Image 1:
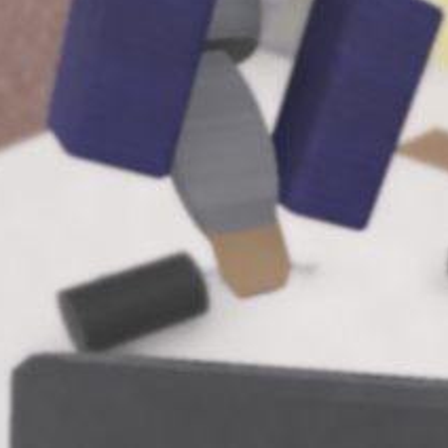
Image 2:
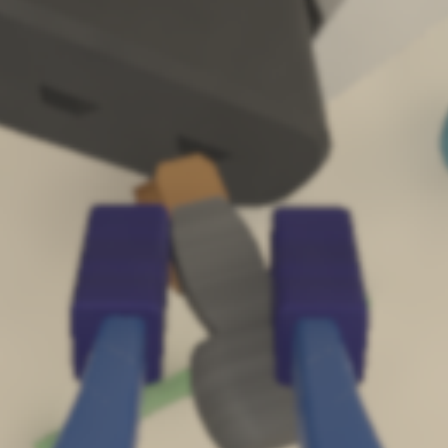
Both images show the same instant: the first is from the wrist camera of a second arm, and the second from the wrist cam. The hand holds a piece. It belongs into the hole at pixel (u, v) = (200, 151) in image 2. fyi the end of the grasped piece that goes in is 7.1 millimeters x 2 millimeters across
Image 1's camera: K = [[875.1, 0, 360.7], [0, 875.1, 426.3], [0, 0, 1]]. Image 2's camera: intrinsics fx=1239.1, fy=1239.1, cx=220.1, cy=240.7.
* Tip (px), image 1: (259, 294)
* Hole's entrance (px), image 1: (199, 363)
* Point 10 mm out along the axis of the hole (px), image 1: (204, 260)
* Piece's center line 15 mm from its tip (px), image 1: (213, 136)
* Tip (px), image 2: (178, 162)
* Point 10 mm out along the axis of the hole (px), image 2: (207, 214)
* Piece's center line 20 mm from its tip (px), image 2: (239, 316)
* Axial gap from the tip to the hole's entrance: 7.1 mm
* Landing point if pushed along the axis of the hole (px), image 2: (174, 118)
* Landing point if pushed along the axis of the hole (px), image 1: (255, 370)
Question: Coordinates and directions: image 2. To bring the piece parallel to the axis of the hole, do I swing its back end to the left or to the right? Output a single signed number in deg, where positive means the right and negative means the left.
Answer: -14
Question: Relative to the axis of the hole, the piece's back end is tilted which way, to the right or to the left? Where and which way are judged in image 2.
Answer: Right
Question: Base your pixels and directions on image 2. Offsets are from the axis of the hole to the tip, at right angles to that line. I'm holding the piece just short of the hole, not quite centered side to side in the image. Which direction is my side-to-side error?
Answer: Leftward.
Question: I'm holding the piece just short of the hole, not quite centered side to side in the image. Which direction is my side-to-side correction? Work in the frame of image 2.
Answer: Rightward.
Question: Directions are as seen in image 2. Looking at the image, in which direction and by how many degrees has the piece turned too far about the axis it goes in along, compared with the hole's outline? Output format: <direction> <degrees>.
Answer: counterclockwise 26
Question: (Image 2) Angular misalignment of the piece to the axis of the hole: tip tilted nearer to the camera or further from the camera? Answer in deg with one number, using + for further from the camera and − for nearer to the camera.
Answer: -15
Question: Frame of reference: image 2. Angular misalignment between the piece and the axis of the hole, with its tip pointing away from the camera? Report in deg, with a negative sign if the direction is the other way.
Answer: -15
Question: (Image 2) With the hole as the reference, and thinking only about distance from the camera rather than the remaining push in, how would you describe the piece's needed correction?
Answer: Further from the camera
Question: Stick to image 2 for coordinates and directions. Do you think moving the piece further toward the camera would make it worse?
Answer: Yes
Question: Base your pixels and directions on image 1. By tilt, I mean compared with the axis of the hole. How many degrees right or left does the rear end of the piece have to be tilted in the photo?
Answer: 19° right.
